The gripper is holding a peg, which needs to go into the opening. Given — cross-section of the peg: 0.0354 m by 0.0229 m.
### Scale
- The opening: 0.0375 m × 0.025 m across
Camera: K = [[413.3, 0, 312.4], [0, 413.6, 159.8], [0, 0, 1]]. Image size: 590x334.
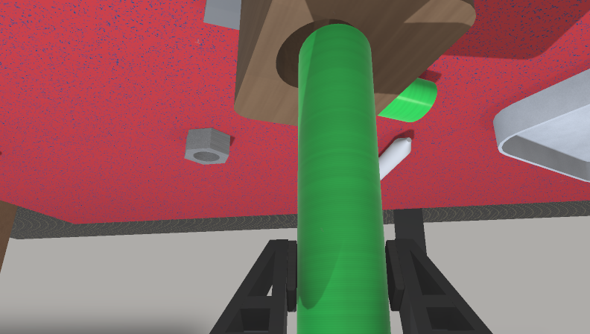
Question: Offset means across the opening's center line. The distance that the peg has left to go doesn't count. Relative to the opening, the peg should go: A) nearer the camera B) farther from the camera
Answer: A
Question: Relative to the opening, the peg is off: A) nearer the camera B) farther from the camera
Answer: B
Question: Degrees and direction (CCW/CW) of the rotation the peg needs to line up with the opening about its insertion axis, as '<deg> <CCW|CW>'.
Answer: 19 CW
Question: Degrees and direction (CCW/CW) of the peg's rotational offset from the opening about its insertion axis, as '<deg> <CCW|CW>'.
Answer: 19 CCW
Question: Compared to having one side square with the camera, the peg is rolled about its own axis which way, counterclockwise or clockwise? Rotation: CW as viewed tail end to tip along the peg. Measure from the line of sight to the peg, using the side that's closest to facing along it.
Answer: Clockwise
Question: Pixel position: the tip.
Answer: (334, 61)
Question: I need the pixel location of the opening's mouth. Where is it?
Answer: (317, 58)
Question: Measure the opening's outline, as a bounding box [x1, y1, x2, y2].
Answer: [275, 18, 361, 88]
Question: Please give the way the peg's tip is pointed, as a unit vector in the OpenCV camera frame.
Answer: [-0.01, -0.93, 0.37]
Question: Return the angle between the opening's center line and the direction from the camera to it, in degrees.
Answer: 55
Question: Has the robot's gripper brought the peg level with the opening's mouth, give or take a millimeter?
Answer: Yes
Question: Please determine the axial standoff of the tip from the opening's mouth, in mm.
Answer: 0.1
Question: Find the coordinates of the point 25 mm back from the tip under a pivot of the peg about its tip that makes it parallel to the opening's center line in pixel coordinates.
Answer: (336, 132)
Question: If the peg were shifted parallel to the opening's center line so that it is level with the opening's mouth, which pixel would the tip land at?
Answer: (334, 60)
